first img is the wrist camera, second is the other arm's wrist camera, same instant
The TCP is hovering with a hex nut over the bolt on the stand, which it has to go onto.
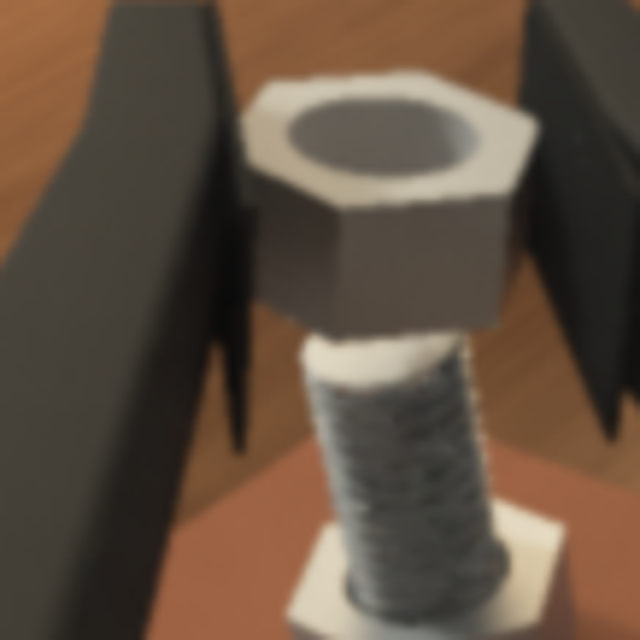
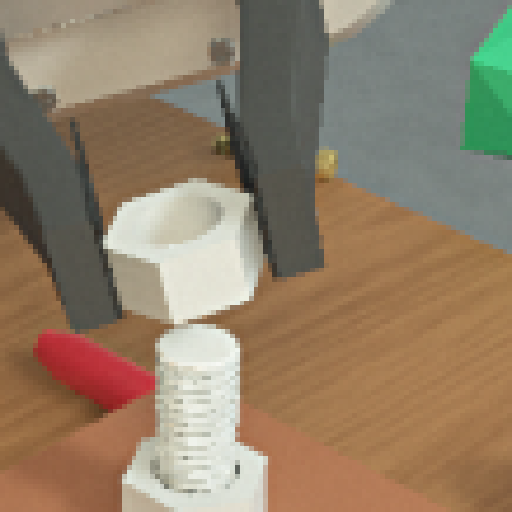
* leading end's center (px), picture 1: [374, 270]
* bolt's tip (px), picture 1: [382, 340]
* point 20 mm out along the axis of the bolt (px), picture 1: [332, 93]
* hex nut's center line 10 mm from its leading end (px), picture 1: [383, 138]
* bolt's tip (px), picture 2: [197, 344]
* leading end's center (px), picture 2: [193, 282]
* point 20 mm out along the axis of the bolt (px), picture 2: [200, 218]
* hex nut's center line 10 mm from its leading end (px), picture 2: [177, 221]
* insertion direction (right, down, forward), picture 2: [-0.01, 0.81, 0.58]
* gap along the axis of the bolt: 8.0 mm
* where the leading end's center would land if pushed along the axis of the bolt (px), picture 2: [192, 331]
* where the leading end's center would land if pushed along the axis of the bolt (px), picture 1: [393, 366]

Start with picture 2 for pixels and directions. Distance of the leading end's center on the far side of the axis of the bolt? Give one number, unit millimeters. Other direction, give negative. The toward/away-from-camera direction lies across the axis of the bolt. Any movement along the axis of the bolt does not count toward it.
+3.6

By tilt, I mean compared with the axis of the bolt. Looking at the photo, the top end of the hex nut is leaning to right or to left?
left

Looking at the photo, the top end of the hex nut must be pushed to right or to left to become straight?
right

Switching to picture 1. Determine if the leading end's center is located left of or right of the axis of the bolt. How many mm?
right, 0.4 mm
